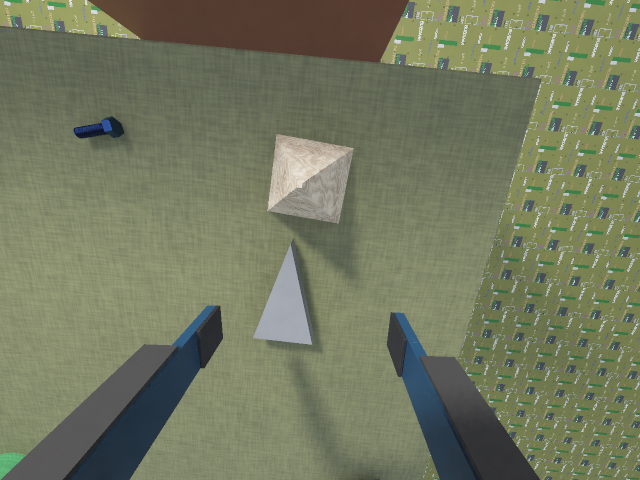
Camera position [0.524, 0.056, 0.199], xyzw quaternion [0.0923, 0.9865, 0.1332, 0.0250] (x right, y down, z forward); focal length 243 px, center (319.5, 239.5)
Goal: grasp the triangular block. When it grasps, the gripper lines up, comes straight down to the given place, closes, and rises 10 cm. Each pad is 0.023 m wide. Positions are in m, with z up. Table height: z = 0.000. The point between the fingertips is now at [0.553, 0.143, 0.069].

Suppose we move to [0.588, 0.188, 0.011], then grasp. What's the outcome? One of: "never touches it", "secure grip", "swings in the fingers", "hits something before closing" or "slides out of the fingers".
secure grip

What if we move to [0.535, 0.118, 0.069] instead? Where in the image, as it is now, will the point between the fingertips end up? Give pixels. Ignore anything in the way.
[325, 284]

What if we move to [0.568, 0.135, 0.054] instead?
[283, 304]

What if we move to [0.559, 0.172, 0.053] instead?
[306, 347]

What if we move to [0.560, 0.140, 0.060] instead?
[295, 314]

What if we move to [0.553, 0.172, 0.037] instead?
[315, 332]

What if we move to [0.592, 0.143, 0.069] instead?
[244, 334]

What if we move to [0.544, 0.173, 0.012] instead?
[327, 313]
